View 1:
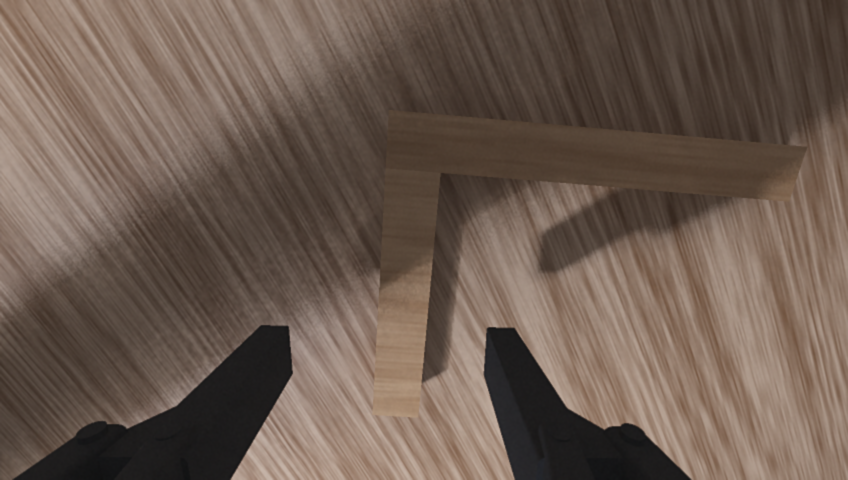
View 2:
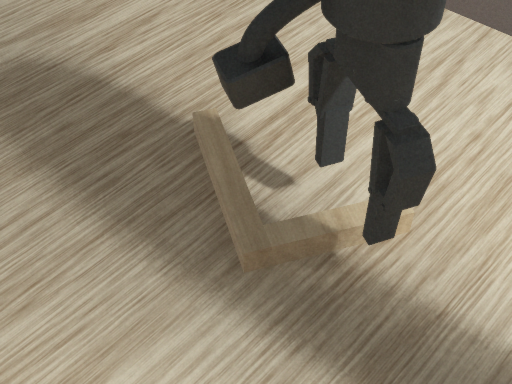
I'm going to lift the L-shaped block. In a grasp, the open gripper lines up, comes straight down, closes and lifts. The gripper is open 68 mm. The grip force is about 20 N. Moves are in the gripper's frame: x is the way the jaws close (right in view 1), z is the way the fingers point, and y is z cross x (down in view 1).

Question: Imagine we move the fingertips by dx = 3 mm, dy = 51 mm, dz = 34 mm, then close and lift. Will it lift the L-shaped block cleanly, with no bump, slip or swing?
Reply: Yes
